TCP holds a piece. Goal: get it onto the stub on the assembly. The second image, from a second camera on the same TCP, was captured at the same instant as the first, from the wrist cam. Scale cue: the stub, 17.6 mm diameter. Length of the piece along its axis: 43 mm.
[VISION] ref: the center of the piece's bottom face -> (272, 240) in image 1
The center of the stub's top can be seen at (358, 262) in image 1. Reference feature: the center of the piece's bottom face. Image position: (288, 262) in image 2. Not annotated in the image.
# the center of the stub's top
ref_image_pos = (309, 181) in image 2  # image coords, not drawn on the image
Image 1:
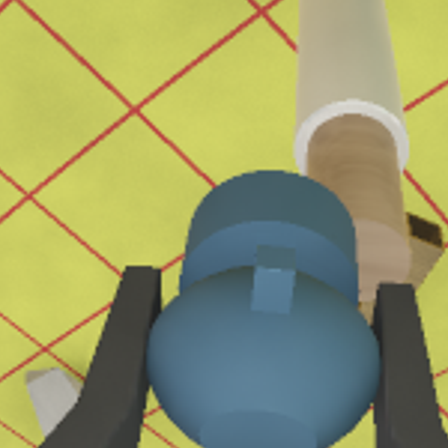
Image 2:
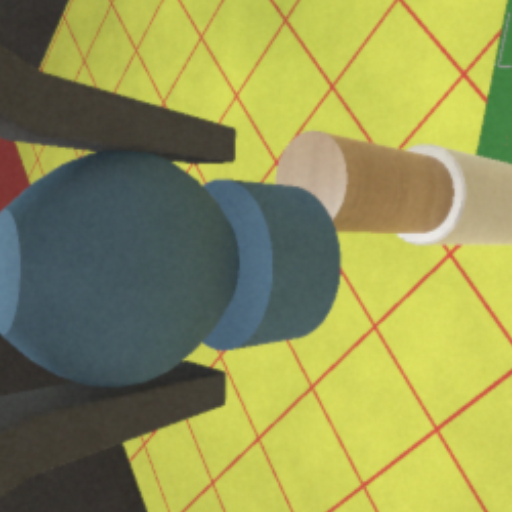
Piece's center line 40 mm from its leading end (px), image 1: (259, 424)
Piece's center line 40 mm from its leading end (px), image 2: (30, 270)
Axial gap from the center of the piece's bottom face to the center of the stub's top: 0.6 mm
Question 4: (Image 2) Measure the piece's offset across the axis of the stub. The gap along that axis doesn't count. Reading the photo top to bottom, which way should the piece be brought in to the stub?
Toward the top
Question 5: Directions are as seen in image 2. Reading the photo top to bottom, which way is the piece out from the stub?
Toward the bottom
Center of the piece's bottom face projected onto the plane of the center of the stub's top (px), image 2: (290, 262)
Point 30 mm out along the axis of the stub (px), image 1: (363, 397)
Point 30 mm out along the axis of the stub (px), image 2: (142, 161)
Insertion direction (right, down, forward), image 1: [0.07, -0.67, 0.74]
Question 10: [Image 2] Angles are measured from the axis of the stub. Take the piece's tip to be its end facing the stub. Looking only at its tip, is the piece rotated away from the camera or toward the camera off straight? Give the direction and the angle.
Toward the camera, 2°
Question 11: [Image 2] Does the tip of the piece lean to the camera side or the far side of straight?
It leans to the camera side, by 2°.
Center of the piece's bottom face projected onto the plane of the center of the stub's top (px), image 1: (272, 238)
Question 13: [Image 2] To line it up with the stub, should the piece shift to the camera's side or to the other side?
the camera's side
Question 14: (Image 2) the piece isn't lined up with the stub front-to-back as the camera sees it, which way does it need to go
forward, toward the camera
